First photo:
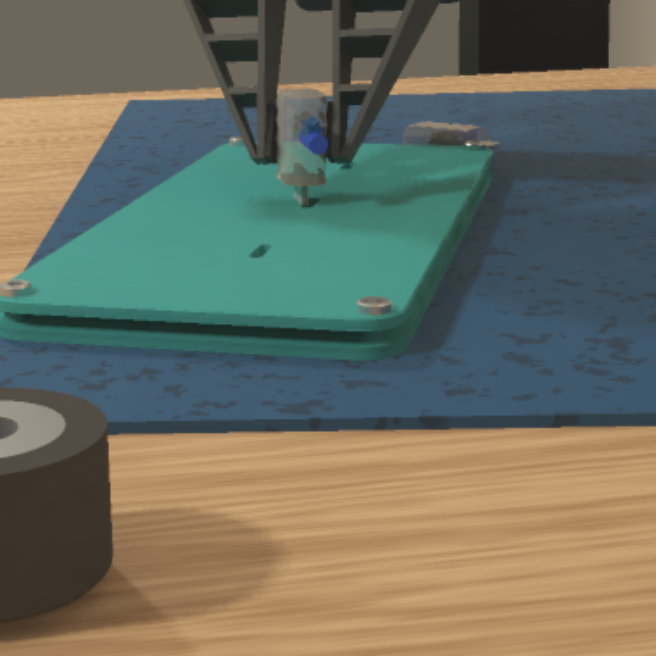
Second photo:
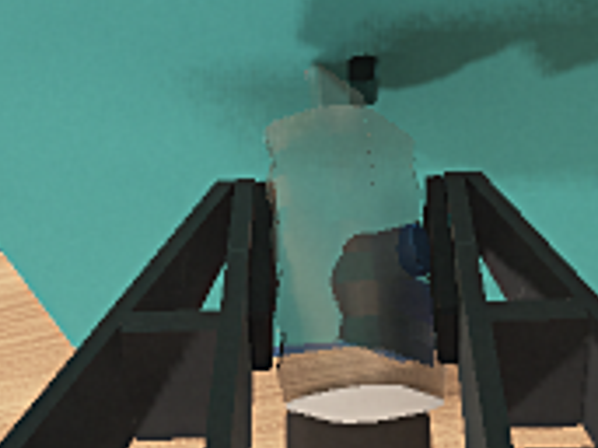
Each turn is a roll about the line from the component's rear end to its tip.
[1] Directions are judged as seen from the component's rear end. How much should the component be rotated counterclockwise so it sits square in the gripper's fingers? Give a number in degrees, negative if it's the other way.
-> -26
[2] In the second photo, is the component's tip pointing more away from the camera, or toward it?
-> away
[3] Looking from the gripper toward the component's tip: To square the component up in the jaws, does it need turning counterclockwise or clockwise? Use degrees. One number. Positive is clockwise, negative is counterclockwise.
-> 26
